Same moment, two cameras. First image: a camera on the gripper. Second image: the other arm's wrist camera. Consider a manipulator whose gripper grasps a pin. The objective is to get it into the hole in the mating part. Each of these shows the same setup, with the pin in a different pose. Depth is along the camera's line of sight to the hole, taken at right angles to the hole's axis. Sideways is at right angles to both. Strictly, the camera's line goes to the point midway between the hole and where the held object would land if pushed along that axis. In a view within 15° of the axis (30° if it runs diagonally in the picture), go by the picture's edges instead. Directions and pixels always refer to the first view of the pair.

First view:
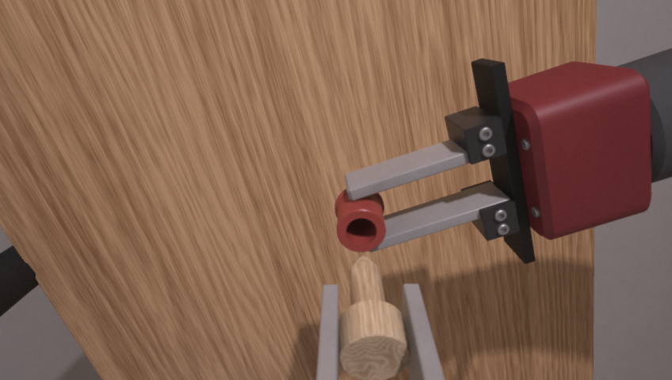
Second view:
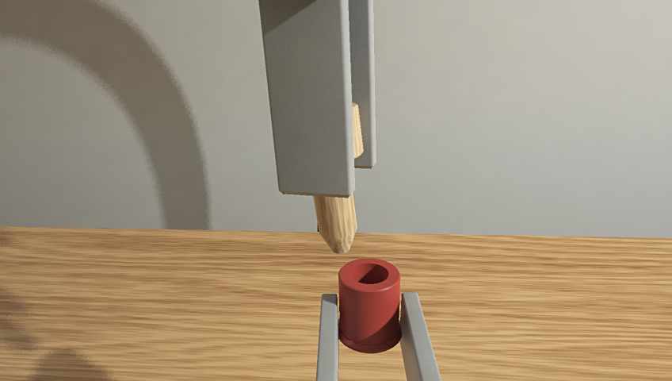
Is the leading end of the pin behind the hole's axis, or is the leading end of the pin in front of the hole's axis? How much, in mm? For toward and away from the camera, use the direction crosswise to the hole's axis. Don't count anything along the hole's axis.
behind, 10.4 mm
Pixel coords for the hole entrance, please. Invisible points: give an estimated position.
[361, 231]
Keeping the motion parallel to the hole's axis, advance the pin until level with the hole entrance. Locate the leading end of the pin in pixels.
[362, 251]
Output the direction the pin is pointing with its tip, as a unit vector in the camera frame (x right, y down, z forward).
[-0.02, -0.49, 0.87]

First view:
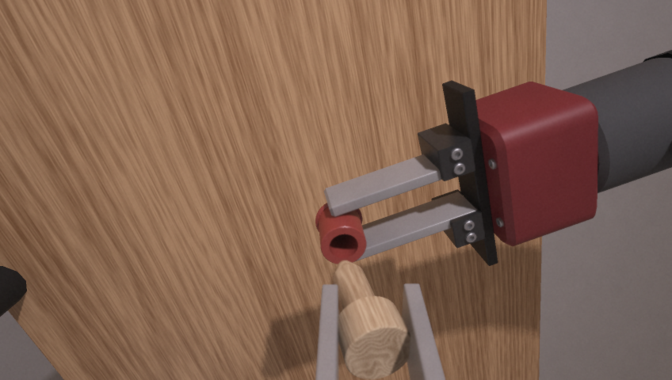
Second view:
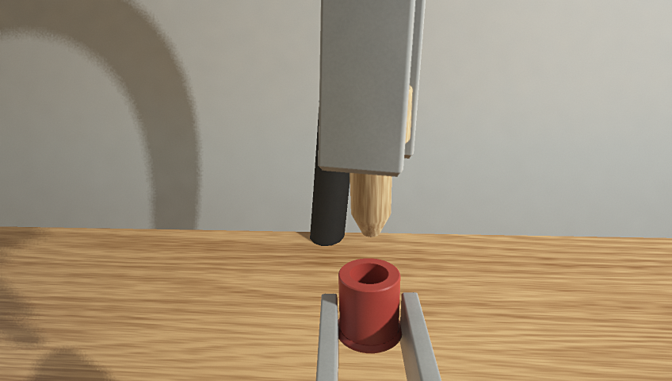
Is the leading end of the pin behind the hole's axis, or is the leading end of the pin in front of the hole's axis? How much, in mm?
in front, 0.5 mm
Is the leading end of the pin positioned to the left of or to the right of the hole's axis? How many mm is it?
left, 1.5 mm
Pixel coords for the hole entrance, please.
[343, 246]
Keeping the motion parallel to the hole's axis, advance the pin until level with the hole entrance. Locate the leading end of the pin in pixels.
[340, 246]
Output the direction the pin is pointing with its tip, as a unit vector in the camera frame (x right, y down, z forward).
[-0.22, -0.42, 0.88]

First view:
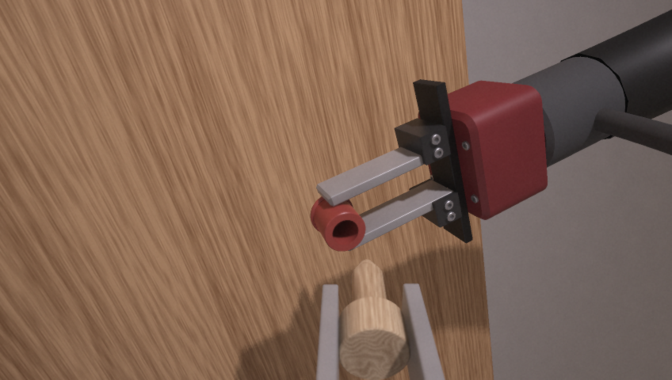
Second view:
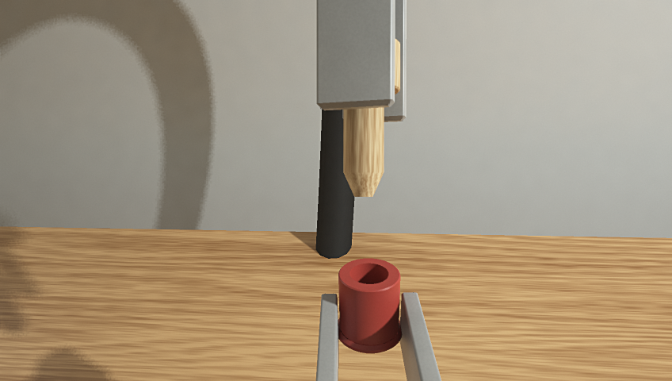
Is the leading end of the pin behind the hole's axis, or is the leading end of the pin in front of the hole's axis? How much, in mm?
behind, 1.7 mm
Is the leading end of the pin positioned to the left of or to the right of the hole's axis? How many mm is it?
left, 1.1 mm
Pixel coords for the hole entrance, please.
[345, 232]
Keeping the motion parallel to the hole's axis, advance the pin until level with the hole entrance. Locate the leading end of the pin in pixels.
[345, 235]
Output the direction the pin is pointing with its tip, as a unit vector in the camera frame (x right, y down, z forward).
[0.01, -0.43, 0.90]

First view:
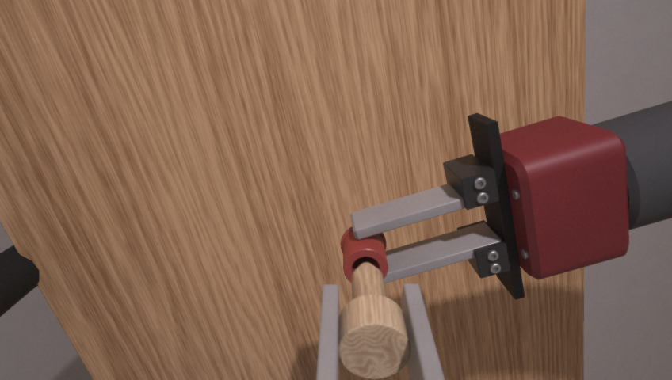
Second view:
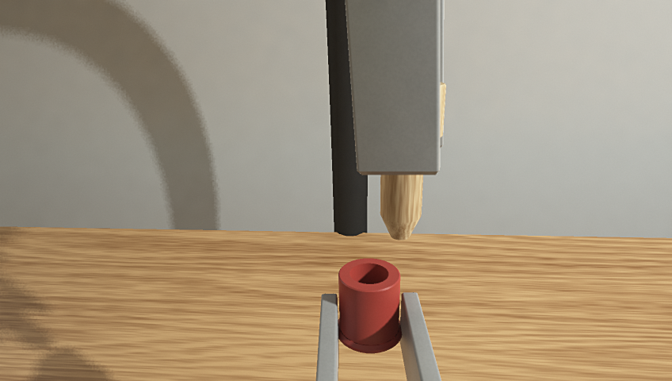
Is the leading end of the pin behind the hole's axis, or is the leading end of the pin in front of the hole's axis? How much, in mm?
in front, 10.7 mm
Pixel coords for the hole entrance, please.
[365, 268]
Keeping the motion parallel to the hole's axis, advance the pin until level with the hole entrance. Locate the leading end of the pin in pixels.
[364, 250]
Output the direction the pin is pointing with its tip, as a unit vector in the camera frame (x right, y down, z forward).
[0.02, -0.37, 0.93]

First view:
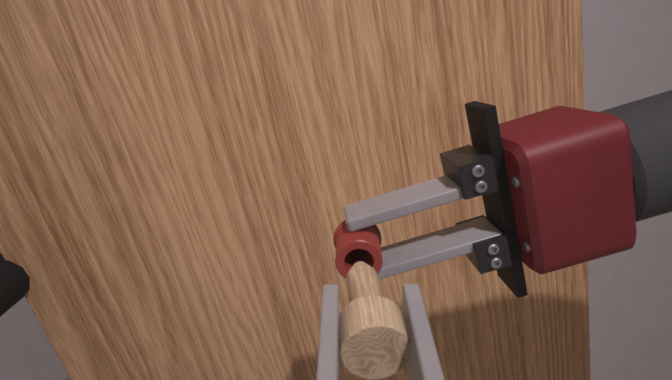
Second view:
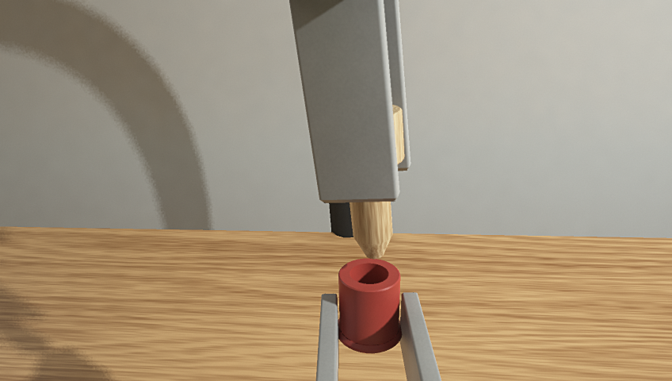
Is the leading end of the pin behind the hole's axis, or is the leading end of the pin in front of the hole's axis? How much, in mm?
in front, 2.0 mm
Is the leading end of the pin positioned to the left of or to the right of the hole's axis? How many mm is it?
right, 0.2 mm
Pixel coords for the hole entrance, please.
[359, 262]
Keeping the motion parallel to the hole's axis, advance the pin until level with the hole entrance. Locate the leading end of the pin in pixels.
[359, 258]
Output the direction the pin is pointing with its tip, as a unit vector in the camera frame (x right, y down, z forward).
[-0.05, -0.39, 0.92]

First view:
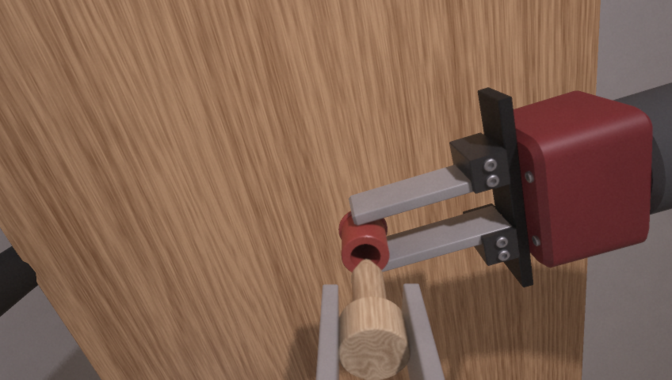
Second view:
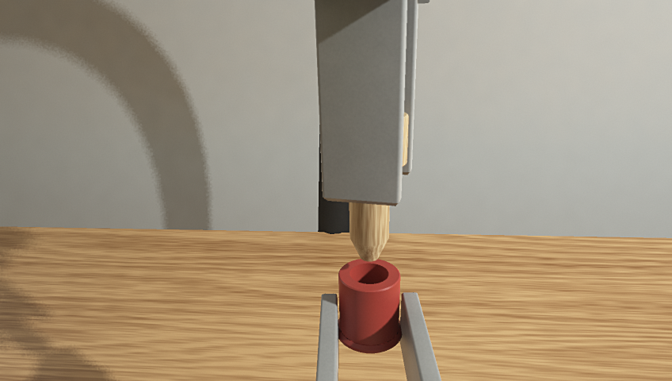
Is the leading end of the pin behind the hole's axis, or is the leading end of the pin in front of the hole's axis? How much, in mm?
0.0 mm
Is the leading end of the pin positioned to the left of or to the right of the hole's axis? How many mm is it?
0.0 mm
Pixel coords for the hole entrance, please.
[365, 256]
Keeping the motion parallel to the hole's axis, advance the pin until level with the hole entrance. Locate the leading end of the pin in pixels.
[365, 256]
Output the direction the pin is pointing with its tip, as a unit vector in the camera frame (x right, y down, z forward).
[0.01, -0.43, 0.90]
